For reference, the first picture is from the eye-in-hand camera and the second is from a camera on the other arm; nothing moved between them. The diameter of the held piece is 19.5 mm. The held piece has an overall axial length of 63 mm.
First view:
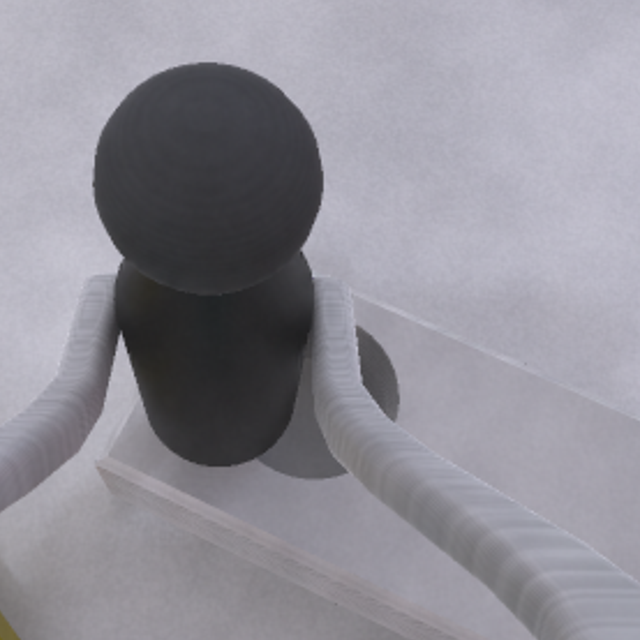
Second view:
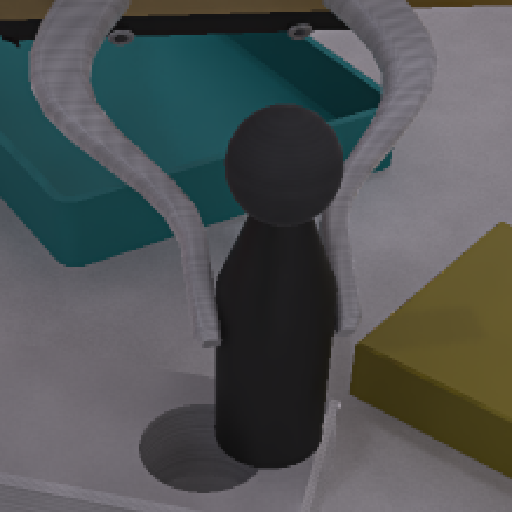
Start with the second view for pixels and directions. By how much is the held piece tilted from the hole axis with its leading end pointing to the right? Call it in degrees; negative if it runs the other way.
0

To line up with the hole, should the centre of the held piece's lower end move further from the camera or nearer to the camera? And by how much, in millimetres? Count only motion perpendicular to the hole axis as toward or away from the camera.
3 mm nearer

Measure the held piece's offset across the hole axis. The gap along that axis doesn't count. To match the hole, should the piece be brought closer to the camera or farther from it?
Closer

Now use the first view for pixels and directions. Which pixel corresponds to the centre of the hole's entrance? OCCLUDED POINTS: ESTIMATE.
[312, 392]

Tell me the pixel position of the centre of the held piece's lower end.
[220, 393]

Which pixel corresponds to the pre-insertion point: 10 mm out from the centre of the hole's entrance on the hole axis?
[318, 367]

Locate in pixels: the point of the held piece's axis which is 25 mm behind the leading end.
[216, 321]

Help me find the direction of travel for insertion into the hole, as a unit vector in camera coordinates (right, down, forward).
[-0.05, 0.38, 0.93]

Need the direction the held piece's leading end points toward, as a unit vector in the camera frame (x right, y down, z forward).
[-0.05, 0.38, 0.93]

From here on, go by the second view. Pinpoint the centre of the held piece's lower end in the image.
[268, 432]

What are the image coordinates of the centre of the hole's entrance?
[203, 446]

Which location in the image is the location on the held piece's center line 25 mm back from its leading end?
[274, 322]

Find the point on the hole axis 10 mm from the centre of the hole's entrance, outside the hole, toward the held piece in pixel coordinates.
[203, 405]

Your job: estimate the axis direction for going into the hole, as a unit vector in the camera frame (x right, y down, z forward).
[-0.05, 0.69, 0.72]

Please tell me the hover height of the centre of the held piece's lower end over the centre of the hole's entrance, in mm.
1

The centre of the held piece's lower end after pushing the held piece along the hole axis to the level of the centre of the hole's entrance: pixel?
[268, 436]

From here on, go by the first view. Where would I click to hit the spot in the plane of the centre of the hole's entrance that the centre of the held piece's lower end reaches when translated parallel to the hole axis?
[220, 395]

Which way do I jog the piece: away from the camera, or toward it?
away

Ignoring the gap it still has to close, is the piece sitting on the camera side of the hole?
Yes
